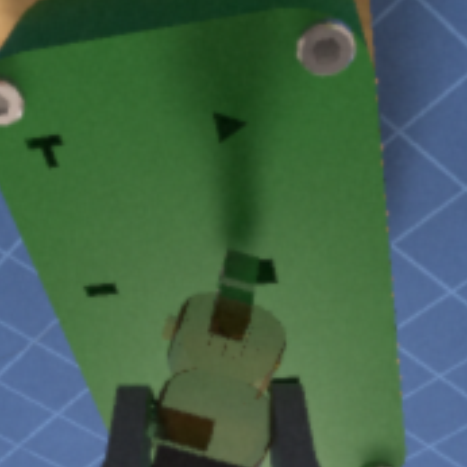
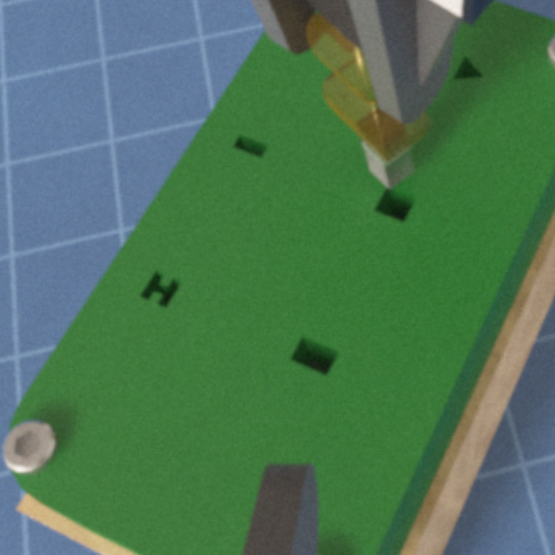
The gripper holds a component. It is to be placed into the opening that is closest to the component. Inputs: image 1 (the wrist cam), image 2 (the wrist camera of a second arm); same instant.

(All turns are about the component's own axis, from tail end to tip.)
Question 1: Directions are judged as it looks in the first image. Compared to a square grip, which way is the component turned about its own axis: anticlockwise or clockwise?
clockwise
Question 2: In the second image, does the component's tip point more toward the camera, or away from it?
away
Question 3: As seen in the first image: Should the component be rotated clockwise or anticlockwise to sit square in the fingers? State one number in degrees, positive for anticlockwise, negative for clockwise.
13.9
